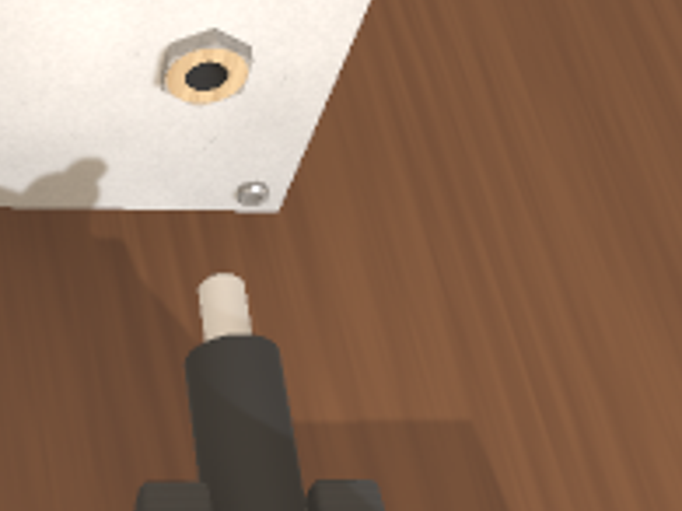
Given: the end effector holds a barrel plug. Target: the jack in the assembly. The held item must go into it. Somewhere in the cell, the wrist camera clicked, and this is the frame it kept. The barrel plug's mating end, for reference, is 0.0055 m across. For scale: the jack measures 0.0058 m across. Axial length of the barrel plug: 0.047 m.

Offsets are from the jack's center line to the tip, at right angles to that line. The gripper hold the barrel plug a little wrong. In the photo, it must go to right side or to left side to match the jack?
Right side
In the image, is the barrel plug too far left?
Yes
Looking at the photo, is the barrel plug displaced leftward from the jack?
Yes
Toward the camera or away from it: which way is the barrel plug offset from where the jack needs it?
Toward
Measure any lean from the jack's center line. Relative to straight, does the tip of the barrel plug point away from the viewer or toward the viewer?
away
